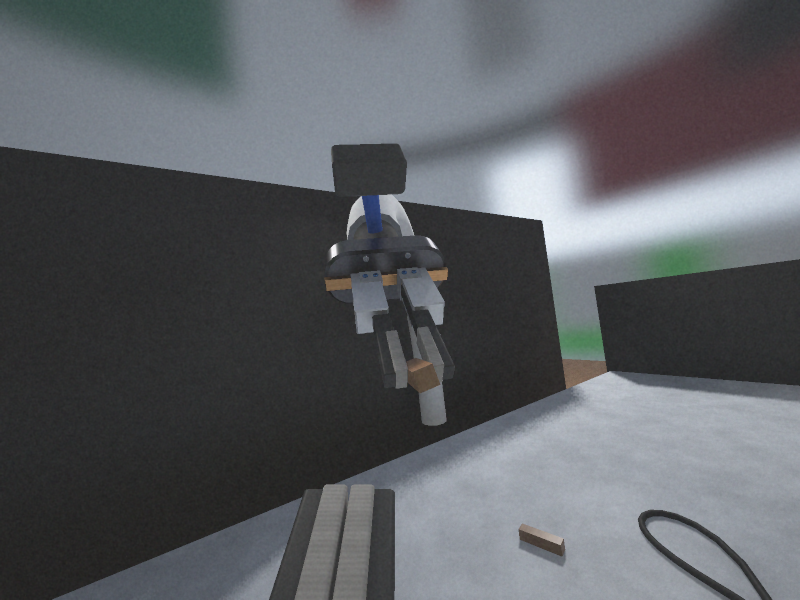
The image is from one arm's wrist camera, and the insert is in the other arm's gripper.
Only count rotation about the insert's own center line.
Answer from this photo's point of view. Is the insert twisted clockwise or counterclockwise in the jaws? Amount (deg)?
14° counterclockwise
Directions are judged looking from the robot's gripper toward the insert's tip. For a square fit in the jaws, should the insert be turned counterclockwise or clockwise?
Counterclockwise
